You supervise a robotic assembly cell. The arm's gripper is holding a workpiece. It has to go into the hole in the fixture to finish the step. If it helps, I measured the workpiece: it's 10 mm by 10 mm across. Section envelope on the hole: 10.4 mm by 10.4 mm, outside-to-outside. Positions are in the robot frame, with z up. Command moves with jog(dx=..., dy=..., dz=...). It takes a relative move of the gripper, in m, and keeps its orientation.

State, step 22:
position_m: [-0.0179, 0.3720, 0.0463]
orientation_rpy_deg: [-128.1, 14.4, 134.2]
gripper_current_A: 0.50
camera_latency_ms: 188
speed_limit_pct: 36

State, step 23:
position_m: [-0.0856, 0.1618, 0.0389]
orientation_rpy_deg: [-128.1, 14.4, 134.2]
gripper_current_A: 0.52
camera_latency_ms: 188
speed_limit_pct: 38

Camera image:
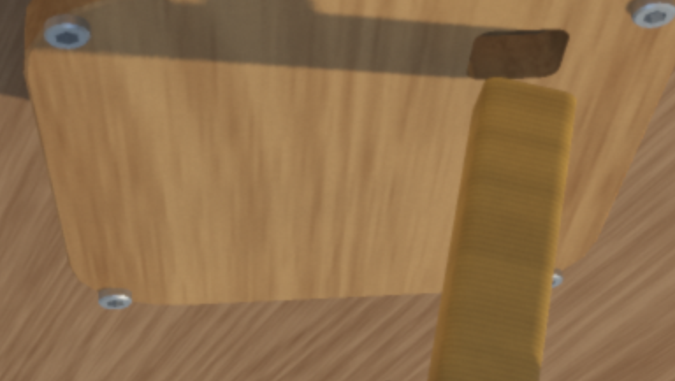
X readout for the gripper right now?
-0.0856
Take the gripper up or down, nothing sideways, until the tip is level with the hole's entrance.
jog(dx=0.0000, dy=0.0000, dz=-0.0060)
